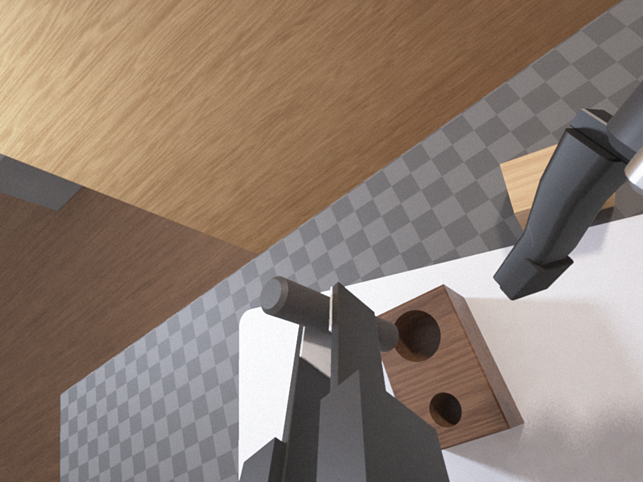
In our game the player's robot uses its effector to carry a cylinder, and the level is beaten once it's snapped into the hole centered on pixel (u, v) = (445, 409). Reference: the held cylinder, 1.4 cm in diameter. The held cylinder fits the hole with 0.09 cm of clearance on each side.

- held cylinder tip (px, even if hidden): (387, 337)
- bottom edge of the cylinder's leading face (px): (386, 349)
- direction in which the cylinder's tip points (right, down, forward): [0.66, 0.36, 0.66]
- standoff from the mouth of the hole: 32 mm
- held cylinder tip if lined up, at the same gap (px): (421, 412)
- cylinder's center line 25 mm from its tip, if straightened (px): (362, 331)
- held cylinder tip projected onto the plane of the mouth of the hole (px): (413, 343)
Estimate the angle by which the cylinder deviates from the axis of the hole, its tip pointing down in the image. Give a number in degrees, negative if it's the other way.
6
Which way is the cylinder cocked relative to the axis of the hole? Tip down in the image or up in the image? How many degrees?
6° down
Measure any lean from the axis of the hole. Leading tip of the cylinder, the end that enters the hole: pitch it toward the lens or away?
Away
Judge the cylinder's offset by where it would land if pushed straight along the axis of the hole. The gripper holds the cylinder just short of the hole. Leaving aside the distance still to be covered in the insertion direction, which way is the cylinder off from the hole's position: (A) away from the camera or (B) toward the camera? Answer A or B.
A
